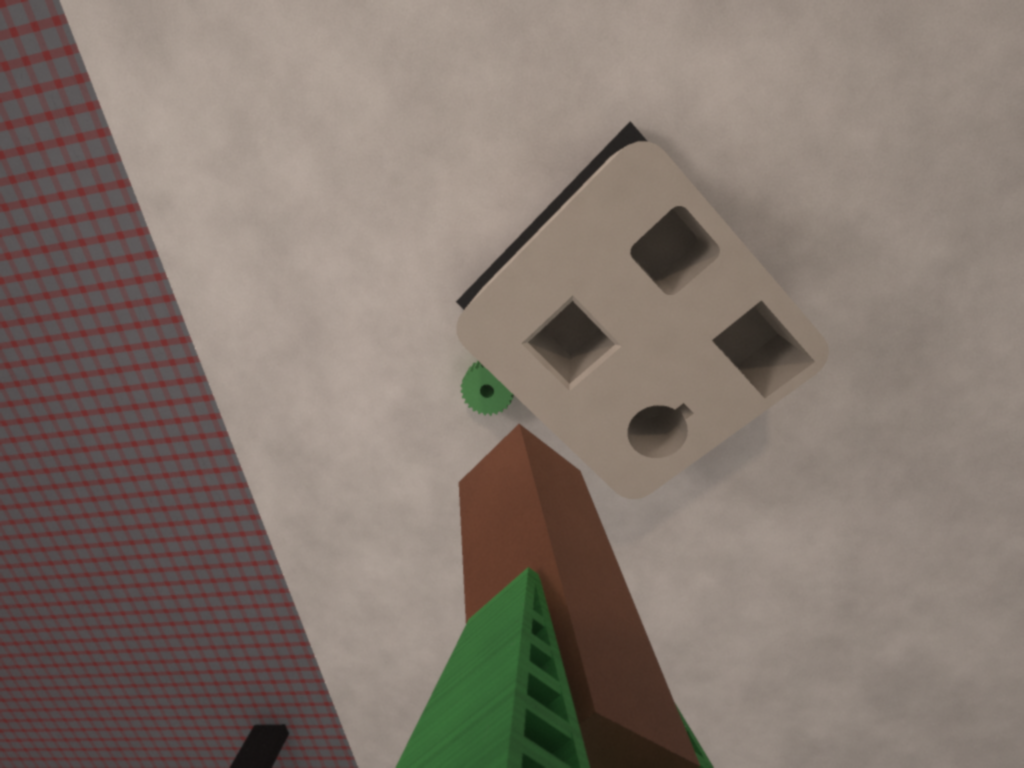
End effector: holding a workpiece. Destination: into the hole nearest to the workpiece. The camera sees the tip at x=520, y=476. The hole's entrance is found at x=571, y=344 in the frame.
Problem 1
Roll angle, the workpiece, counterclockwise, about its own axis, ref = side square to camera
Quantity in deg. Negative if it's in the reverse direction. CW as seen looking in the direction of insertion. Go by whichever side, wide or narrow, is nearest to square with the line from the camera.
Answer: 36

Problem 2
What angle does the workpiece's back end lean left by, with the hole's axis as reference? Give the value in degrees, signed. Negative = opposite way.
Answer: -13

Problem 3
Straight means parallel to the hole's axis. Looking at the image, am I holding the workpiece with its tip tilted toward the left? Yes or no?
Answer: Yes

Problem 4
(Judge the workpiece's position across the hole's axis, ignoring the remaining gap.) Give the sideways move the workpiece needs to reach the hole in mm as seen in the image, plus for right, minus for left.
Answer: +13.3 mm

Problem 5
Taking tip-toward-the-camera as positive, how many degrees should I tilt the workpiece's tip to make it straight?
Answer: -4 degrees

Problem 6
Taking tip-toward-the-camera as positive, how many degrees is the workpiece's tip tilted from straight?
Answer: 4 degrees

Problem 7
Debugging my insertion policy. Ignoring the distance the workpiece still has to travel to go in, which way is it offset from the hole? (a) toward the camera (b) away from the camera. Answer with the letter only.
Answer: b

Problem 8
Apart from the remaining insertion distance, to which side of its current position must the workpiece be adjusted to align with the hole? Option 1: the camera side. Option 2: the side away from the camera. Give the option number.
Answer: 1

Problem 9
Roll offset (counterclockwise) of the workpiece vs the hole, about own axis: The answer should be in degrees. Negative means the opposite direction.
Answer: 1
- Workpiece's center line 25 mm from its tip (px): x=533, y=535
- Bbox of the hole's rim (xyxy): [527, 301, 615, 385]
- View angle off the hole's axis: 17 degrees
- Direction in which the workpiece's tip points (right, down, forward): [-0.12, -0.44, 0.89]
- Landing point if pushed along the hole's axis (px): x=539, y=369
